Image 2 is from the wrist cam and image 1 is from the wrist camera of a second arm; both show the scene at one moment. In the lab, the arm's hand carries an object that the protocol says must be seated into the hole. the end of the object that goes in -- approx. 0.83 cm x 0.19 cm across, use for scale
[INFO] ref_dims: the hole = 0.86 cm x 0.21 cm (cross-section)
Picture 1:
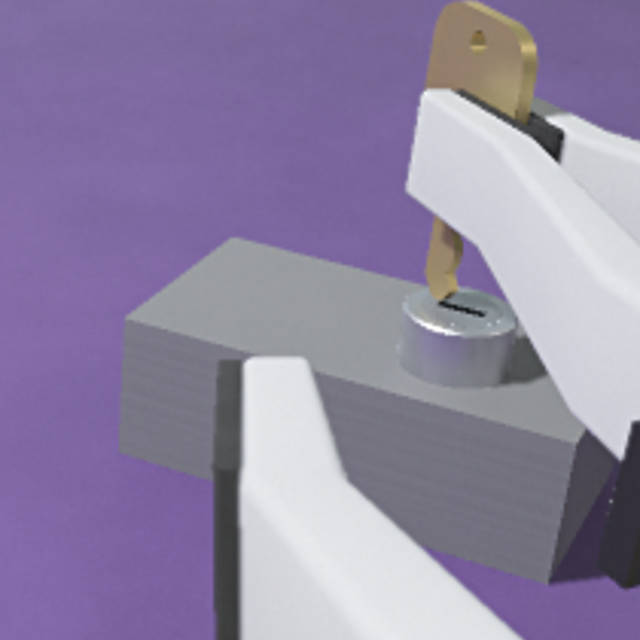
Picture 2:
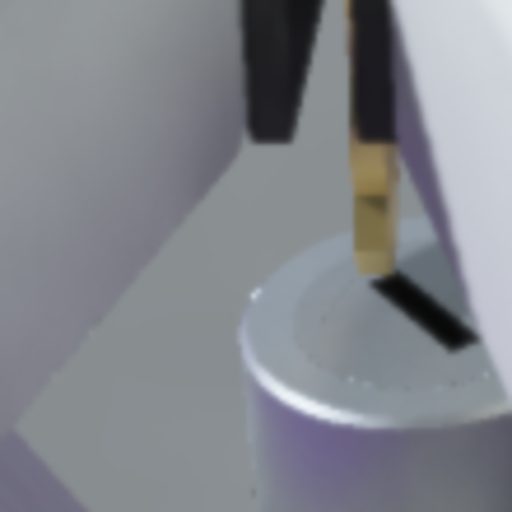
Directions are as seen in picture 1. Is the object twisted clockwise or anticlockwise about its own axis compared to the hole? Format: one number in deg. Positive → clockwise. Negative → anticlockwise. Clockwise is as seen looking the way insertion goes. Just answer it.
37

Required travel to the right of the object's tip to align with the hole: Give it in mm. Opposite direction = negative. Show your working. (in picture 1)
Tip at (439, 297), hole at (461, 309)
Gap along the axis ≈ 1.3 mm
Pushed straight in, it lands at (438, 304)
Its miss has a component of 23.4 px to the left
Scale that way ≈ 5.76 px/mm
Offset = 23.4 / 5.76 = 4.1 mm
So: 4.1

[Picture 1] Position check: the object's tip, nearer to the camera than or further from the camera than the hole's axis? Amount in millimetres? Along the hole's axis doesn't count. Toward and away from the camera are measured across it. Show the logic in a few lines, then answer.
Picture 1: tip at (439, 297), hole at (461, 309)
Picture 2: tip at (378, 260), hole at (424, 311)
Let g be the gap along the axis, d the offset away from picture 1's camera, and s the offset to the right in picture 1
s ≈ -4.1 mm
In picture 1 it looks 1.5 mm out along the axis: 0.91 g + 0.41 d = 1.5
In picture 2 it looks -2.4 mm across the axis (right is positive): 0.7 d + 0.71 s = -2.4
Solving: g = 1.3 mm, d = 0.7 mm
So: 0.7 mm further

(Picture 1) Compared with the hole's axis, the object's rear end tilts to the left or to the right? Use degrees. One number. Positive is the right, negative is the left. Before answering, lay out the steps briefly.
Tip at (439, 297)
50 mm back along its center line: (491, 13)
If it were straight, that would be at (482, 12)
The difference has a component of 8.5 px to the right
At about 6.29 px/mm, that's 8.5 / 6.29 = 1.4 mm
Its rear end leans asin(1.4 / 50) = 2° that way, so its tip points to the left
So: 2

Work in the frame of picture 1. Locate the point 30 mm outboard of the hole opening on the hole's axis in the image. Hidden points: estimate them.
(487, 144)

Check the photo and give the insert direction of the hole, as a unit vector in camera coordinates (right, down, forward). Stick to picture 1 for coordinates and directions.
[-0.08, 0.86, 0.50]

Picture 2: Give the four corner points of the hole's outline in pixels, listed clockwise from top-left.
(366, 283), (399, 270), (484, 340), (451, 354)

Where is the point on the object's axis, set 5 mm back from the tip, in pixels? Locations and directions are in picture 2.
(374, 183)

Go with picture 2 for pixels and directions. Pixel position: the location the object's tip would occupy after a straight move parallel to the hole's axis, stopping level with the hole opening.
(379, 280)
